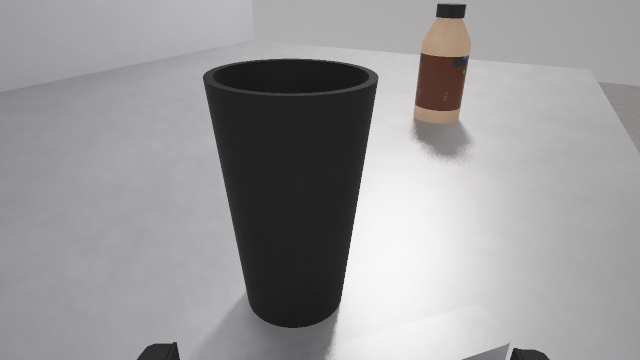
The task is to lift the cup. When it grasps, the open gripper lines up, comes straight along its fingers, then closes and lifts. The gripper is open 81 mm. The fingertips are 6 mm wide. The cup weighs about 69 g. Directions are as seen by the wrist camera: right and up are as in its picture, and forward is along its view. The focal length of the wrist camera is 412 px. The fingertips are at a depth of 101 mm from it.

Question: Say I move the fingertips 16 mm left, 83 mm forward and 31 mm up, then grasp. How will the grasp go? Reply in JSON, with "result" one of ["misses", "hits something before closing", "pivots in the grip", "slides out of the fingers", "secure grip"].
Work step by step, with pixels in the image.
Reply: Open fingertips: (207, 204) and (388, 207)
Their height above the table: 57 mm
Way in: clear.
The fingers overlap it by 22 mm from their tips.
Width at the pads: 55 mm
Once gripped, the pads press on it about 20° from head-on.
Weight: about 69 g
Center of mass: (293, 199)
The pads can hold that.
Answer: {"result": "secure grip"}

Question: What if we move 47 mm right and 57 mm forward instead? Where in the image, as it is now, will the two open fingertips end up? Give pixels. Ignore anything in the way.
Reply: (353, 289) and (565, 293)
